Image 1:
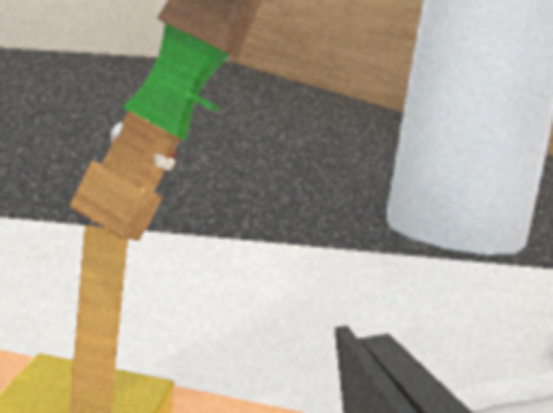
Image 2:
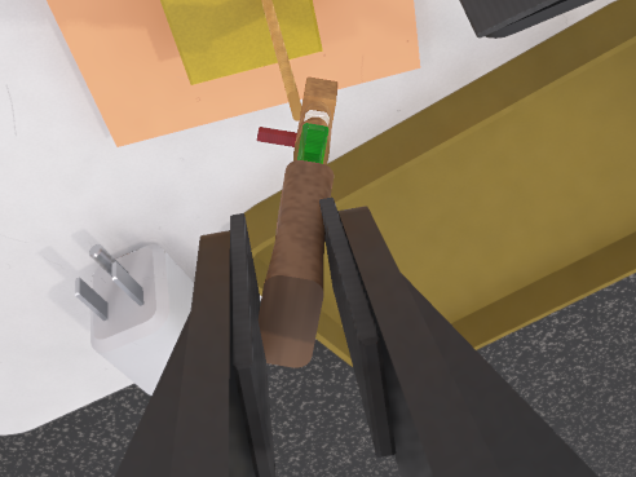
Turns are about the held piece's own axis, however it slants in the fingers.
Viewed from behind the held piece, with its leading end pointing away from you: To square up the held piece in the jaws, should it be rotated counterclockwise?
yes
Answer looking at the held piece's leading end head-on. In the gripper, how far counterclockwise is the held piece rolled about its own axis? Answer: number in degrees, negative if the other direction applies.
16.0
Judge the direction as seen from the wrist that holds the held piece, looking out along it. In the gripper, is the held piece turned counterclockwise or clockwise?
clockwise
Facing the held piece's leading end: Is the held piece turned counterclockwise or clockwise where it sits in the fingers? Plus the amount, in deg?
16.0° counterclockwise
